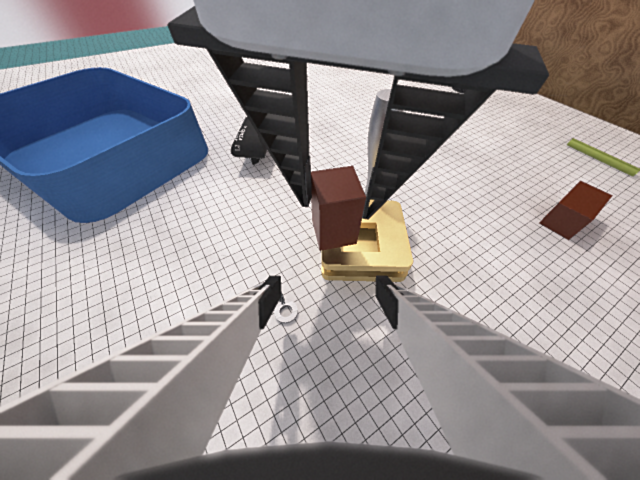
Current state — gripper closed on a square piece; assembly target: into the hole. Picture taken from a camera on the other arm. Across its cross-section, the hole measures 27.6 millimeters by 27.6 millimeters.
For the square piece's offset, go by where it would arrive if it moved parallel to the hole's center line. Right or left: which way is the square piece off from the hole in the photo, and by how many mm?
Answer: Left, 18 mm
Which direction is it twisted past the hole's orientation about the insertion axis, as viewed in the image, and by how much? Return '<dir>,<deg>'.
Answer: counterclockwise,14
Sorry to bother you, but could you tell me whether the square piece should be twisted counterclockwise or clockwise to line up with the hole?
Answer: Clockwise
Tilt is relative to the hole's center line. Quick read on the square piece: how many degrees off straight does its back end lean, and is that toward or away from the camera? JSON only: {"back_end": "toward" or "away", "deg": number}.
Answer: {"back_end": "toward", "deg": 5}
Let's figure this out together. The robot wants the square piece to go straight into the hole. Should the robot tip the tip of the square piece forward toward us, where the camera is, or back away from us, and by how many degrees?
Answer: Forward toward us, 5 degrees.
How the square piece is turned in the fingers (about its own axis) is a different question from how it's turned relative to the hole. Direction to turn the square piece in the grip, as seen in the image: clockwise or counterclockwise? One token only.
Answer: clockwise
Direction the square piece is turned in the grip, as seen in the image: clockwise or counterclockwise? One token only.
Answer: counterclockwise
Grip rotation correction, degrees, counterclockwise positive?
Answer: -27°
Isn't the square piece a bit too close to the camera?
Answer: Yes
